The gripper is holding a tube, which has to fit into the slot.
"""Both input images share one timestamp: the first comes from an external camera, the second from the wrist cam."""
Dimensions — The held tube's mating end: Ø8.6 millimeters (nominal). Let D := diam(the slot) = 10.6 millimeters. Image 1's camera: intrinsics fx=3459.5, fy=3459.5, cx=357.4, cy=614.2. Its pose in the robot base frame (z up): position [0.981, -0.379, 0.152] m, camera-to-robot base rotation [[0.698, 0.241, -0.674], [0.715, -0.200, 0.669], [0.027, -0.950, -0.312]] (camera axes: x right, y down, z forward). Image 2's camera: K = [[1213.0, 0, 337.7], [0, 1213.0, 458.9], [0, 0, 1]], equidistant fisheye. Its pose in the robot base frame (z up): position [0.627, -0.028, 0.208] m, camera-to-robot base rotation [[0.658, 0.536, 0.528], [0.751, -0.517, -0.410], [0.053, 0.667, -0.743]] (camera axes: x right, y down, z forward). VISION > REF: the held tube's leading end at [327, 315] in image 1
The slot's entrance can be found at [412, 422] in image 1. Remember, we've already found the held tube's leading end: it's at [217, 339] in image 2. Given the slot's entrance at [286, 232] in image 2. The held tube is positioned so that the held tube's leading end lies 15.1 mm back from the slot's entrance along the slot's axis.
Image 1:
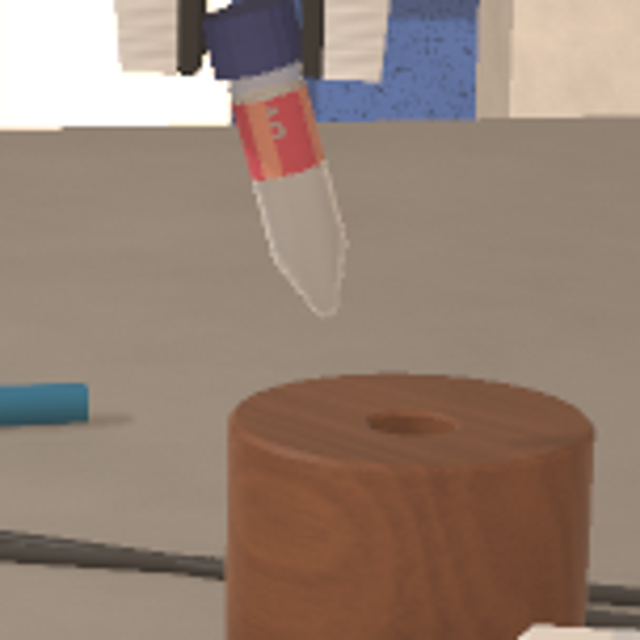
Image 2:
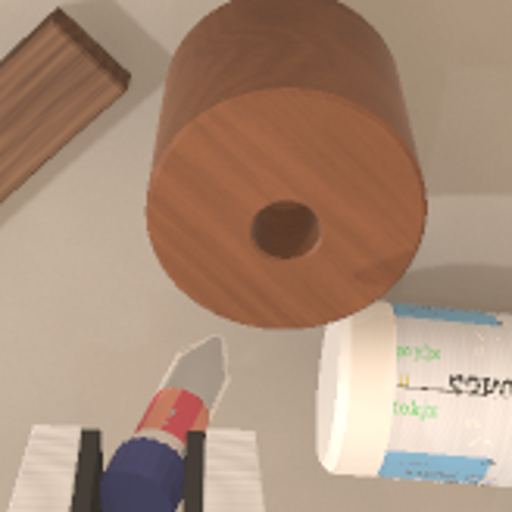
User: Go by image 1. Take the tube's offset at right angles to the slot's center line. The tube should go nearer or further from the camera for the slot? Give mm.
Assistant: Further, 10 mm.

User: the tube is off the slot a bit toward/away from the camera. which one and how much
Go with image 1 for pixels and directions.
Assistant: toward, 10 mm
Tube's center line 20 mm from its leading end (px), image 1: [283, 149]
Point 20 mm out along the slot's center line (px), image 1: [418, 258]
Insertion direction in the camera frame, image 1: [-0.03, 0.95, 0.31]
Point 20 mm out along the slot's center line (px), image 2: [289, 304]
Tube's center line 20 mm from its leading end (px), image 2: [175, 422]
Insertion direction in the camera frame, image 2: [-0.05, -0.67, 0.74]
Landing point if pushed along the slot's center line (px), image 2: [220, 284]
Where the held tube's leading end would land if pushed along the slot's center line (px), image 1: [324, 442]

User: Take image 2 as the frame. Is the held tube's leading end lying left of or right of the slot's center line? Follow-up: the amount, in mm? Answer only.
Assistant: 11 mm left

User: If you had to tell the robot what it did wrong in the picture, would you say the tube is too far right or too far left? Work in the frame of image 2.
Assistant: I'd say it's too far left.

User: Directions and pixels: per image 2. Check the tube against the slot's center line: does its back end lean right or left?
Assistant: Left

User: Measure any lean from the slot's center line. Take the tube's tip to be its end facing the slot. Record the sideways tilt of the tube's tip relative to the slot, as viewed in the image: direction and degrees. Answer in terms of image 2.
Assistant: Right, 16°
